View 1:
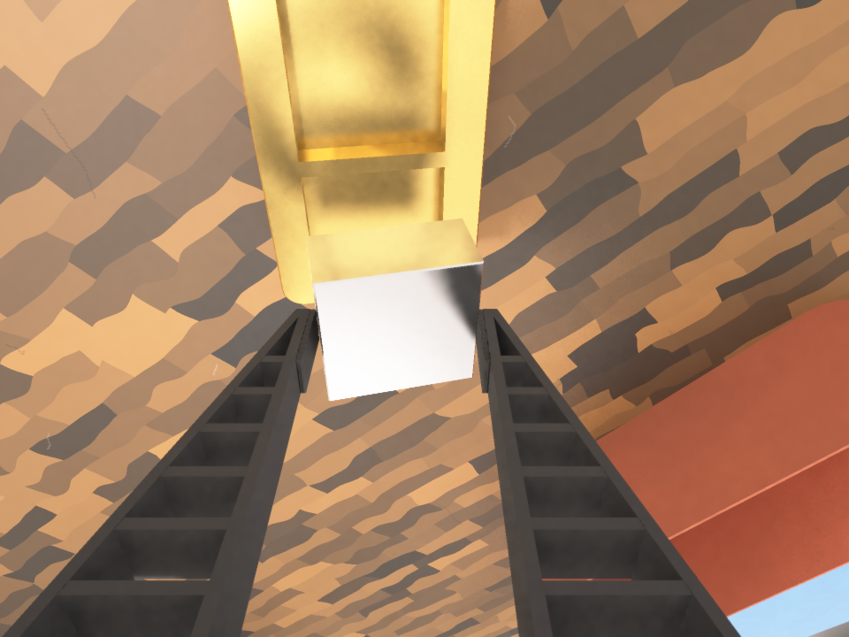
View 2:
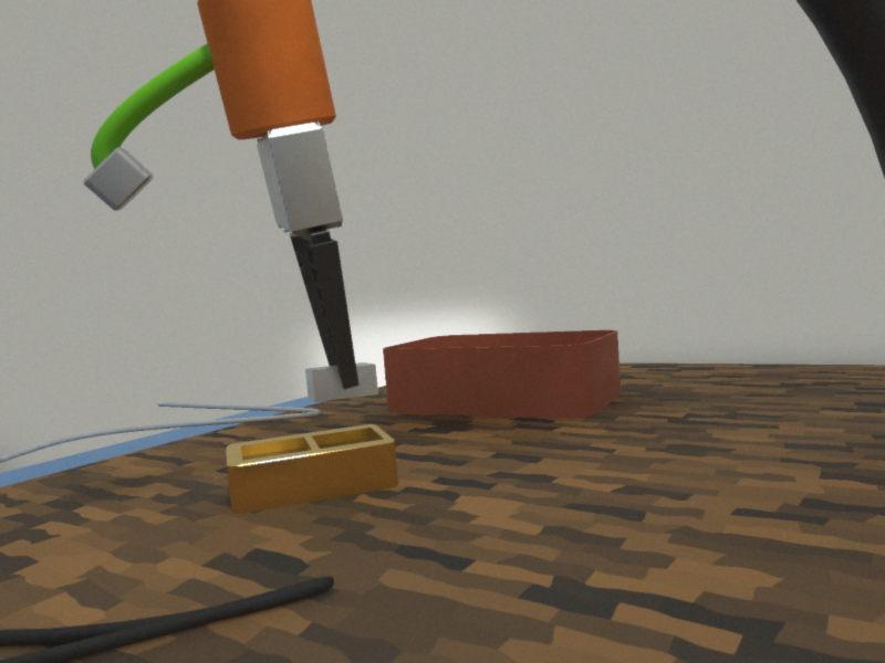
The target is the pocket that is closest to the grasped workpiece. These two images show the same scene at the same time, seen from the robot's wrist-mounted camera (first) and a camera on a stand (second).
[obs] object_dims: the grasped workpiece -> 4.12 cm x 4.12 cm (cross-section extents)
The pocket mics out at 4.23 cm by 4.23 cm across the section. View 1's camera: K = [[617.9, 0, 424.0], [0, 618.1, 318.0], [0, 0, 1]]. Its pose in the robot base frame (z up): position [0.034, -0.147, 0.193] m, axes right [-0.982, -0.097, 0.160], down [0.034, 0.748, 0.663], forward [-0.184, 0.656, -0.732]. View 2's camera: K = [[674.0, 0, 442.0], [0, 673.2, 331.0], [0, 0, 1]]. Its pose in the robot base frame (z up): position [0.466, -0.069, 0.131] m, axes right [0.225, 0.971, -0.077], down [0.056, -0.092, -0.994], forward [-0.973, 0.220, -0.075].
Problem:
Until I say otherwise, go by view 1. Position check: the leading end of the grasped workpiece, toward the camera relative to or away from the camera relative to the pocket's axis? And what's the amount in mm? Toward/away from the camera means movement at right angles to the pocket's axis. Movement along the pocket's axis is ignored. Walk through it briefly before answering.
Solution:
View 1: leading end at [387, 288], pocket at [376, 232]
View 2: leading end at [342, 395], pocket at [346, 437]
Let g be the gap along the axis, d the offset away from view 1's camera, and s the offset to the right in view 1
s ≈ 0.1 mm
In view 1 it looks 15.7 mm out along the axis: 0.56 g + 0.83 d = 15.7
In view 2 it looks 27.9 mm out along the axis: 0.98 g + 0.06 d + 0.21 s = 27.9
Solving: g = 28.5 mm, d = -0.3 mm
=> toward, 0.3 mm
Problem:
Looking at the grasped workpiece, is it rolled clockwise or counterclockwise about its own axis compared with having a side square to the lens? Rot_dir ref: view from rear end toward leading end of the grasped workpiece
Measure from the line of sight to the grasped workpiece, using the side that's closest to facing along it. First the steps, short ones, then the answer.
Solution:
Across its leading end, its midline runs from [313, 298] to [458, 278]
Square to the camera, that would run from [316, 308] to [457, 267]
So it's rolled about 11° clockwise
=> clockwise
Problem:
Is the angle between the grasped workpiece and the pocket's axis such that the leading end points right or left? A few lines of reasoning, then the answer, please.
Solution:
Leading end at [387, 288]
20 mm back along its center line: [401, 336]
If it were straight, that would be at [396, 336]
The difference has a component of 5.1 px right
At about 3.88 px/mm, that's 5.1 / 3.88 = 1.3 mm
Its rear end leans asin(1.3 / 20) = 4° that way, so its leading end points left
=> left
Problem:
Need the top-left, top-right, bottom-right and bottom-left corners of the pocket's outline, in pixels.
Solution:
[300, 177], [444, 167], [441, 278], [316, 290]
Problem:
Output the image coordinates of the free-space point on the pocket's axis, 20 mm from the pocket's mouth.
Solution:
[384, 271]
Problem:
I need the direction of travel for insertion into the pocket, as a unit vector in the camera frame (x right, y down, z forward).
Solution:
[-0.16, -0.66, 0.73]
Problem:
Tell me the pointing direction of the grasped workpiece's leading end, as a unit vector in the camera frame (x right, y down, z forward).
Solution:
[-0.23, -0.65, 0.72]
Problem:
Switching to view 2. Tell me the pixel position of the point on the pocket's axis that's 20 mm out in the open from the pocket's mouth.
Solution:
[344, 408]
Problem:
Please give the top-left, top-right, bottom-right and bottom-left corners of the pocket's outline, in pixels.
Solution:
[311, 435], [370, 427], [384, 439], [319, 448]
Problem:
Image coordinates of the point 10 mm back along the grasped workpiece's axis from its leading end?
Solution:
[340, 381]
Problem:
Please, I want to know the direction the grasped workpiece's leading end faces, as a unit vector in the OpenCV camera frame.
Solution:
[0.10, 1.00, 0.01]
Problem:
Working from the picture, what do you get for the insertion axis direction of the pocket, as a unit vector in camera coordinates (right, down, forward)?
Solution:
[0.08, 0.99, 0.08]
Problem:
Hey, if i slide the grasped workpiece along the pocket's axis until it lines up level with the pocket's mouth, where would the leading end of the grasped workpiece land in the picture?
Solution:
[346, 437]
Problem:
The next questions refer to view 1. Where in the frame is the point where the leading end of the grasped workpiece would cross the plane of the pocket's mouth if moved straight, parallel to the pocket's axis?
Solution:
[376, 231]
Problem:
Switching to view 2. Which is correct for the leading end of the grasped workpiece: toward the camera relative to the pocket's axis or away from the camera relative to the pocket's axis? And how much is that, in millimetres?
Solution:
toward, 0.1 mm
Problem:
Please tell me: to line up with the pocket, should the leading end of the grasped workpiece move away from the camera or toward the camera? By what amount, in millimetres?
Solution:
away, 0.1 mm
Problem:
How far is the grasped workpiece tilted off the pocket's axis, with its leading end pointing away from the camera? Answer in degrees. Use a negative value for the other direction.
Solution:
-4
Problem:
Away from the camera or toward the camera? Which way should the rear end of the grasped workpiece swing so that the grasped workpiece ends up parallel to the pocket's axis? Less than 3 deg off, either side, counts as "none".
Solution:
toward
